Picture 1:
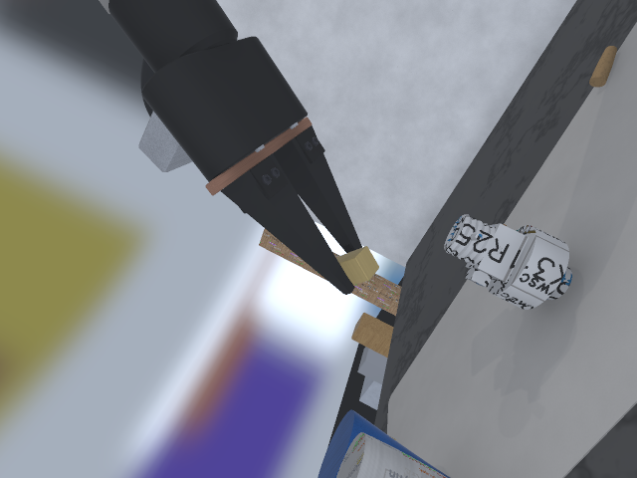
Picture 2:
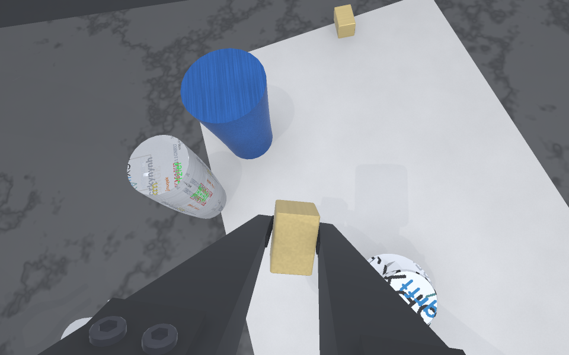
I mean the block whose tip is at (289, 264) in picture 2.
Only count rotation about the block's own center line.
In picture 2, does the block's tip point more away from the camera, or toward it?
Away

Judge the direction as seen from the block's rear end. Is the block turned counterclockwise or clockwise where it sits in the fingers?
Counterclockwise

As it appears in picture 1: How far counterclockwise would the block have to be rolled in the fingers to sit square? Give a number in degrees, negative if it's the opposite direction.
8
